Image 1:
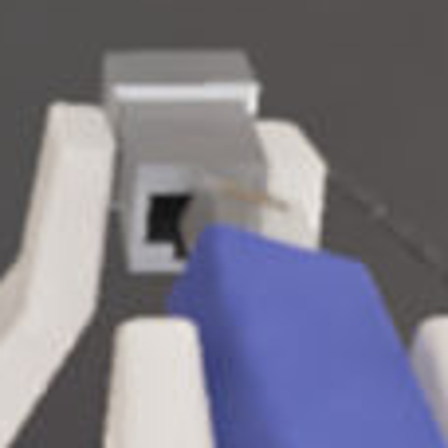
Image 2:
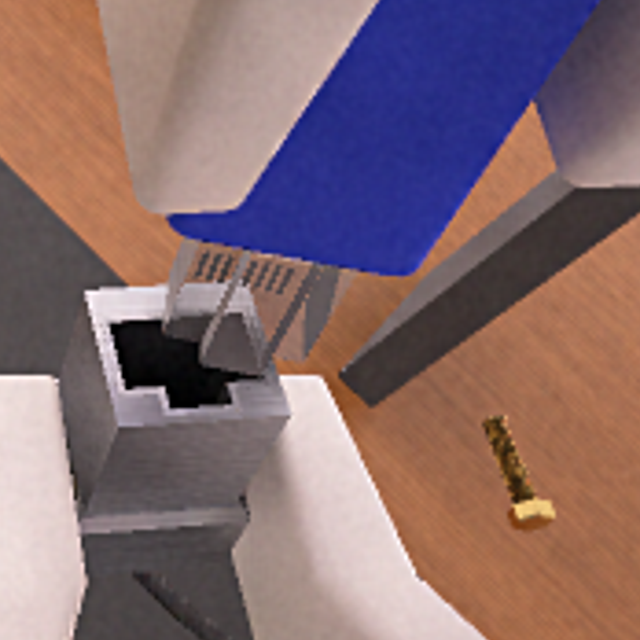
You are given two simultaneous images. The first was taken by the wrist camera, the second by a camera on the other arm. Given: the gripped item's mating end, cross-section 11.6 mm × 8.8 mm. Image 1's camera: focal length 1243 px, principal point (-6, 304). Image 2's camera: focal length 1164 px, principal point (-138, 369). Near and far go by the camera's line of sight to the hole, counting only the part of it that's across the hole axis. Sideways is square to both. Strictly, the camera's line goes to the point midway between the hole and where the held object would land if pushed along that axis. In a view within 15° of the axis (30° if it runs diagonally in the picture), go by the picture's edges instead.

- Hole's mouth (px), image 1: (198, 218)
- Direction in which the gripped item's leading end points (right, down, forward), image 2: [-0.02, 0.54, 0.84]
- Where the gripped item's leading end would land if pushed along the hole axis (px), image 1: (237, 205)
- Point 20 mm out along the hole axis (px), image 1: (226, 321)
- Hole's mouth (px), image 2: (185, 350)
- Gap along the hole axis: 1.6 mm
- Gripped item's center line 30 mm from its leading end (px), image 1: (295, 379)
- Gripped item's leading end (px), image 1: (239, 212)
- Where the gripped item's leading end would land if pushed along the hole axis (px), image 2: (227, 330)
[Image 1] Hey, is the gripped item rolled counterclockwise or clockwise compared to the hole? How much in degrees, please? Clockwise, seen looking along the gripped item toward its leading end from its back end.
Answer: Clockwise, 18.6°
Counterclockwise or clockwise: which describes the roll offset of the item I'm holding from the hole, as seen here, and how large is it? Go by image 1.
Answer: Clockwise, 18.6°.
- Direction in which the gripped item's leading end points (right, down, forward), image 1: [-0.01, -0.57, 0.82]
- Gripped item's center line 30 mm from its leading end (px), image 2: (368, 43)
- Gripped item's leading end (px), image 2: (233, 319)
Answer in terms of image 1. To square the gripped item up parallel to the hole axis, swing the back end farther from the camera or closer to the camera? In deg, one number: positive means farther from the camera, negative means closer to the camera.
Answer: -0.1
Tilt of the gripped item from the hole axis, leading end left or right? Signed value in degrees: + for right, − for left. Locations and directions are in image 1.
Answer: 0.0
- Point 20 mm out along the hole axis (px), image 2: (255, 191)
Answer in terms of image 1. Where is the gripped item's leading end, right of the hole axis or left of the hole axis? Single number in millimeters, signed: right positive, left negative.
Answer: 4.5
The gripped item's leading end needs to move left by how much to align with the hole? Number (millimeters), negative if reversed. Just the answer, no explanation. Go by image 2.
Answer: 2.5
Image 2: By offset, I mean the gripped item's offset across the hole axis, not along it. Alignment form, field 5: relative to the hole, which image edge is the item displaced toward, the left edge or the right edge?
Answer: Right edge
